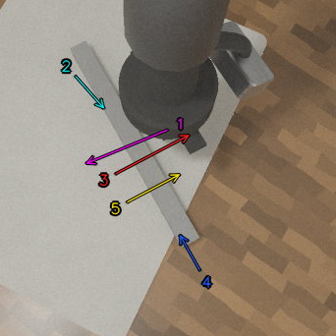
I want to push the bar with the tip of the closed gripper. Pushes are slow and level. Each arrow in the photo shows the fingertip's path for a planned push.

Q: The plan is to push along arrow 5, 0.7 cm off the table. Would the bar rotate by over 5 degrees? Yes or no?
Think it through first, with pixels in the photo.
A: The push goes from (127, 202) to (178, 174).
In the photo, it goes mostly right.
The center of mass is at (131, 140).
The push's line passes below the center of mass.
Pushing right, below the center of mass, turns it counterclockwise.
Answer: Yes
